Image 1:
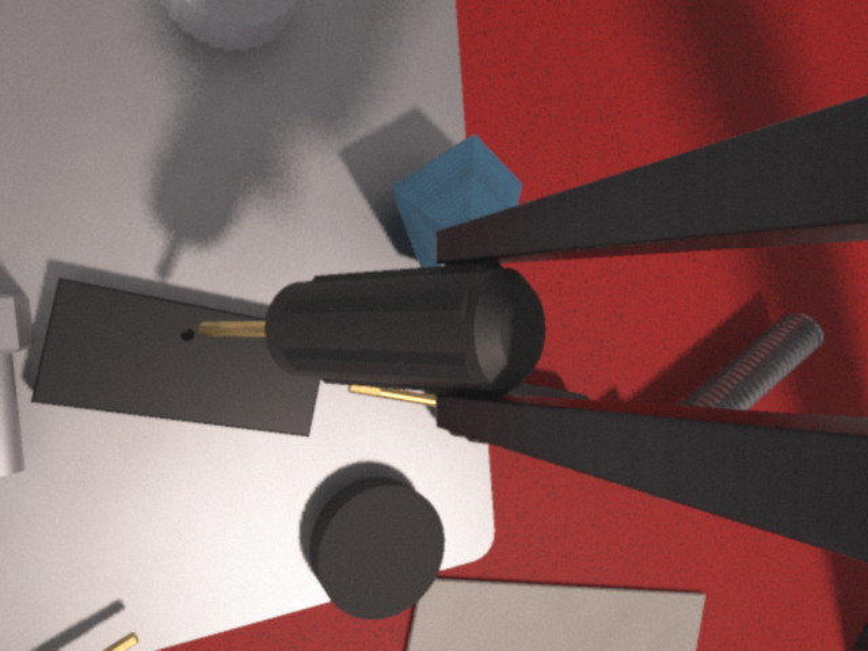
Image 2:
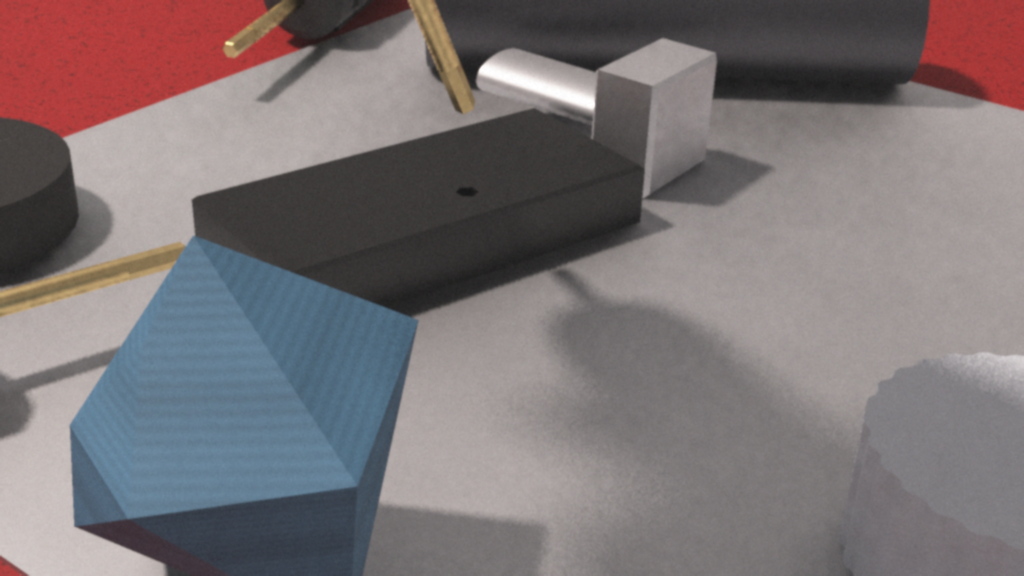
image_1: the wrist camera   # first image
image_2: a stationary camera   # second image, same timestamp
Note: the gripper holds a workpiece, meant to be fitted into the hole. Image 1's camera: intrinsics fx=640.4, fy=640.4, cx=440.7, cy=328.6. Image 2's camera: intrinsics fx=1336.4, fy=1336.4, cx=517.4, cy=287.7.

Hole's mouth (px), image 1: (187, 334)
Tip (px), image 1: (203, 329)
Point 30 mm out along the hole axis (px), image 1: (195, 339)
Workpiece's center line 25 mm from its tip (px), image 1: (263, 329)
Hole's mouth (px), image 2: (467, 191)
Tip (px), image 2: (465, 106)
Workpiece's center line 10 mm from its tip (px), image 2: (447, 63)
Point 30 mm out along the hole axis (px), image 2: (470, 27)
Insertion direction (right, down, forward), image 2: [-0.04, 0.86, 0.51]
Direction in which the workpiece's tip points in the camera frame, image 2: [0.26, 0.59, 0.77]
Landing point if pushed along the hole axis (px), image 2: (464, 200)
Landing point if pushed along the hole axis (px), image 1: (198, 327)
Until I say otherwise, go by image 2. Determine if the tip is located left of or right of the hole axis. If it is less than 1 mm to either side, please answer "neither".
neither
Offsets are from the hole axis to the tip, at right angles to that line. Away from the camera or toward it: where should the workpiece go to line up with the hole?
Away from it
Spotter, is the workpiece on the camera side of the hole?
Yes
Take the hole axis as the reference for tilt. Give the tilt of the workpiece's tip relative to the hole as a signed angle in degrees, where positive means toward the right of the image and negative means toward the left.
+18°
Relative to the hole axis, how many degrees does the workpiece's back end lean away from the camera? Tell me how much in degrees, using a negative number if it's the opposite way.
-22
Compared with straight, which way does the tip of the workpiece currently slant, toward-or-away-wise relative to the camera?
Away from the camera
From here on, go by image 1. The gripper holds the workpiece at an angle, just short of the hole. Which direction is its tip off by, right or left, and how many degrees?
Left, 28 degrees
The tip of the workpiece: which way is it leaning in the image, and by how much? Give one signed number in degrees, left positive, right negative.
28°
